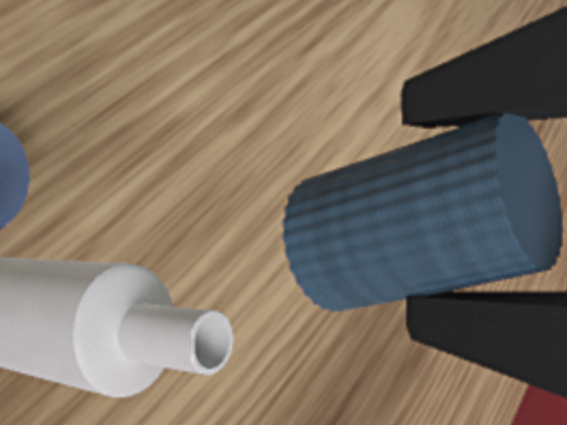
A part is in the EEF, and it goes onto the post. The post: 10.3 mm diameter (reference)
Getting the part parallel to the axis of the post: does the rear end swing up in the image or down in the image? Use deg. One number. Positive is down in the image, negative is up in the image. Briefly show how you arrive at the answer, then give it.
Leading end at [327, 243]
20 mm back along its center line: [477, 204]
If it were straight, that would be at [486, 243]
The difference has a component of 37.3 px up in the image
At about 9.9 px/mm, that's 37.3 / 9.9 = 3.8 mm
Its rear end leans asin(3.8 / 20) = 11° that way, so its leading end points down in the image
So: 11

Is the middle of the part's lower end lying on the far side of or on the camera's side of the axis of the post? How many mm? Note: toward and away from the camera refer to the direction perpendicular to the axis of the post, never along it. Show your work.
Leading end at [327, 243], post at [212, 342]
Gap along the axis ≈ 31.3 mm
Pushed straight on, it lands at [145, 242]
Its miss has a component of 75.3 px towards the camera
Scale that way ≈ 4.65 px/mm
Offset = 75.3 / 4.65 = 16.2 mm
So: Camera's side, 16.2 mm

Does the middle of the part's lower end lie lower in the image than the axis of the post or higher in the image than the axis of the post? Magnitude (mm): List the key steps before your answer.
Leading end at [327, 243], post at [212, 342]
Gap along the axis ≈ 31.3 mm
Pushed straight on, it lands at [145, 242]
Its miss has a component of 94.6 px up in the image
Scale that way ≈ 6.61 px/mm
Offset = 94.6 / 6.61 = 14.3 mm
So: Higher, 14.3 mm

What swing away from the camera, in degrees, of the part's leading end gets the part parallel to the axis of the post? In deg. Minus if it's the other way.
-5

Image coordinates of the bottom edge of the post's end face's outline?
[209, 374]

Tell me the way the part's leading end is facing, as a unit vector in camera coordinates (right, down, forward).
[-0.57, 0.24, 0.79]

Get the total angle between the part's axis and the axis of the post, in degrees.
12°
